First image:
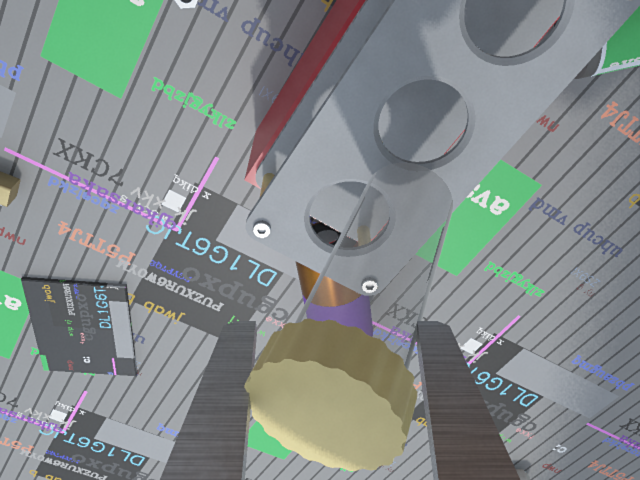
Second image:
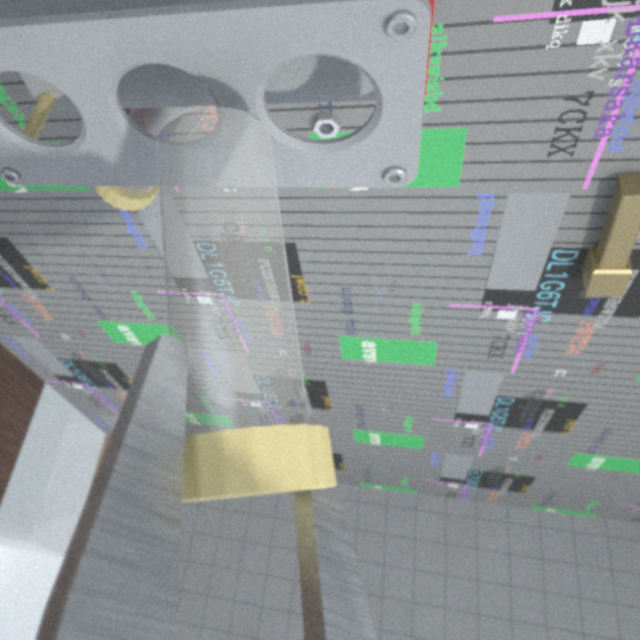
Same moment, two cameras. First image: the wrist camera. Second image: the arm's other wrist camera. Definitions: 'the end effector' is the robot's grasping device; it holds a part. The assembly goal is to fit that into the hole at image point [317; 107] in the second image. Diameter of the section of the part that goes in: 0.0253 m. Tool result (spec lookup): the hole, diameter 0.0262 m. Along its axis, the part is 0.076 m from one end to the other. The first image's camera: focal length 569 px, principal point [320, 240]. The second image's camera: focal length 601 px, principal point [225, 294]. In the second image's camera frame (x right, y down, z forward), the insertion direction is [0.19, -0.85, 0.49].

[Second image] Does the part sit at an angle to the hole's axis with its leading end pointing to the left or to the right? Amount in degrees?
17.3° left
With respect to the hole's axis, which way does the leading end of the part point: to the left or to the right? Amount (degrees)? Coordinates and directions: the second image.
17.3° left
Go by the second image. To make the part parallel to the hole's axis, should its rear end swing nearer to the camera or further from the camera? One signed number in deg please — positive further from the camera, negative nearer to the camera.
-9.2
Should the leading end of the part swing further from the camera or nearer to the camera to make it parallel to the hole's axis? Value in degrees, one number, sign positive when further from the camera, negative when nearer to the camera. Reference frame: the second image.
9.2
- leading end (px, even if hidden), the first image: [408, 200]
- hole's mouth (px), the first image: [349, 219]
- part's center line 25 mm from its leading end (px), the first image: [387, 253]
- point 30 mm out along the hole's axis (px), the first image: [354, 277]
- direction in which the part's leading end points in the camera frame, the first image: [0.33, -0.59, 0.74]
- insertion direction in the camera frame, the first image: [0.00, -0.56, 0.83]
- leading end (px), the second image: [212, 139]
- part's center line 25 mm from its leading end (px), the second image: [222, 240]
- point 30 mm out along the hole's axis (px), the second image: [301, 207]
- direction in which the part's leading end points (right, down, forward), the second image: [-0.10, -0.94, 0.33]
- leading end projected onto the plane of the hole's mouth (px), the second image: [224, 94]
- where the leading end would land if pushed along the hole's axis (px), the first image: [402, 176]
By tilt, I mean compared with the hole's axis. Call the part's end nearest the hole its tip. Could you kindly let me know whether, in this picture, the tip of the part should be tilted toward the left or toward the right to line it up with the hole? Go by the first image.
The tip should be tilted toward the left.
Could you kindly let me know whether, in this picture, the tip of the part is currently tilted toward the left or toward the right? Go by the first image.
The tip is tilted toward the right.
